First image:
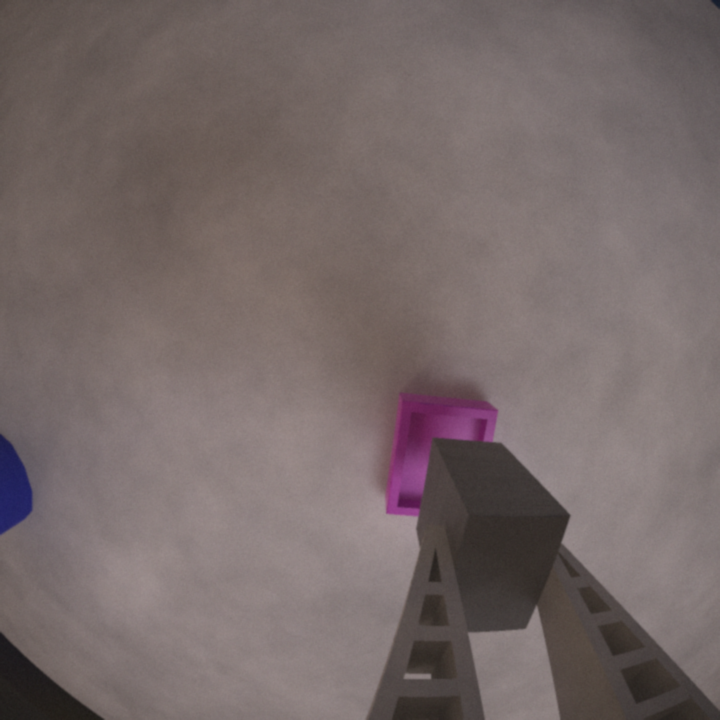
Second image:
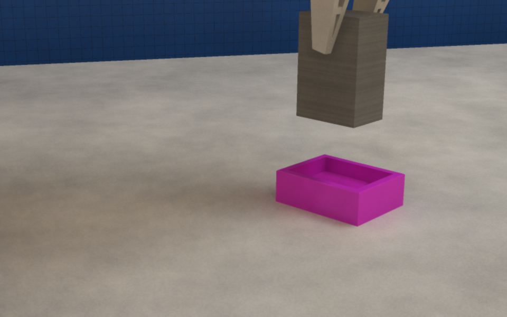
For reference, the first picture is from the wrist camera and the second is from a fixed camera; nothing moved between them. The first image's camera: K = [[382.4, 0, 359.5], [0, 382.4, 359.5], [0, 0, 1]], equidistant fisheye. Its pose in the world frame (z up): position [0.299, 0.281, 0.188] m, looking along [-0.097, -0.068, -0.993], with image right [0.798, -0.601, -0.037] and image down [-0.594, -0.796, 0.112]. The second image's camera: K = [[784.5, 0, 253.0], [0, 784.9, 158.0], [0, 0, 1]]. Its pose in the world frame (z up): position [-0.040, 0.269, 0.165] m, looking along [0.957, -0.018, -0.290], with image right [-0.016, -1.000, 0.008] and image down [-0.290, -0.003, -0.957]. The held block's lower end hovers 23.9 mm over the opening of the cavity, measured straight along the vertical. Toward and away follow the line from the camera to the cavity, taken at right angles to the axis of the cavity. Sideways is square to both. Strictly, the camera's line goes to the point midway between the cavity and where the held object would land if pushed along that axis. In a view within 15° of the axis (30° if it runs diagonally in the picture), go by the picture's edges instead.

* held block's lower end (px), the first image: (458, 487)
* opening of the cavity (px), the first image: (442, 465)
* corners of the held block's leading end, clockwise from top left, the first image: (432, 437), (501, 442), (480, 531), (415, 528)
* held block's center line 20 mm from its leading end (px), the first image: (474, 520)
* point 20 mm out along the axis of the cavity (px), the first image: (452, 488)
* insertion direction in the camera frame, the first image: [0.04, -0.11, 0.99]
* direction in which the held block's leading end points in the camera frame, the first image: [0.04, -0.12, 0.99]
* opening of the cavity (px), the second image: (340, 171)
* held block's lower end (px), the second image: (339, 117)
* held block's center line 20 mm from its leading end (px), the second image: (341, 71)
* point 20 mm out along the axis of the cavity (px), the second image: (342, 127)
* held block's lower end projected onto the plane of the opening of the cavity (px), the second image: (336, 170)
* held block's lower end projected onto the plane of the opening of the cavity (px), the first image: (444, 459)
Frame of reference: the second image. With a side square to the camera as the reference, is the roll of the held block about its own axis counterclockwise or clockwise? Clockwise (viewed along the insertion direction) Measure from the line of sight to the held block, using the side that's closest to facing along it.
clockwise
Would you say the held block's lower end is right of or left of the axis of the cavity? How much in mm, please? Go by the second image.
left, 1.6 mm
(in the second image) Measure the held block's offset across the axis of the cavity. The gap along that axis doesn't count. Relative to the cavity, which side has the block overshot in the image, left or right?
Left
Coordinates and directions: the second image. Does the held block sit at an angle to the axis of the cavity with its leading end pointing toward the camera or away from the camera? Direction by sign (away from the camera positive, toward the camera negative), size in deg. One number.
0.0
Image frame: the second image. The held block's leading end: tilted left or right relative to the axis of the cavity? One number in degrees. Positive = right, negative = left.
-0.2
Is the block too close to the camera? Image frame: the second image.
No.
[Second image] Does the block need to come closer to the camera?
Yes.
